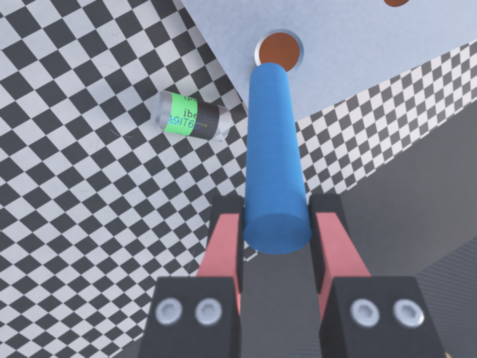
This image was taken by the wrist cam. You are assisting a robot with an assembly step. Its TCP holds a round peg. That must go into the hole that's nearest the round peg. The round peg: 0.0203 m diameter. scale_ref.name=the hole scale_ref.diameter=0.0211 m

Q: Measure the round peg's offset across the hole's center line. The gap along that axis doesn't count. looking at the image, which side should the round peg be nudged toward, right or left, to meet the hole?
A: right
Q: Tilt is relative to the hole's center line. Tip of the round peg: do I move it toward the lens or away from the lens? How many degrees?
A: Away from the lens, 3°
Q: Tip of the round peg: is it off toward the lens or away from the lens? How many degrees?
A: Toward the lens, 3°
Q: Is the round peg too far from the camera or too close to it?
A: Too far from the camera, by 11.6 mm.
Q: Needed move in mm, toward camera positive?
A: 11.6 mm
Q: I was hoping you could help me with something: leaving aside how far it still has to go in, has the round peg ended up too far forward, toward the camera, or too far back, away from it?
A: back
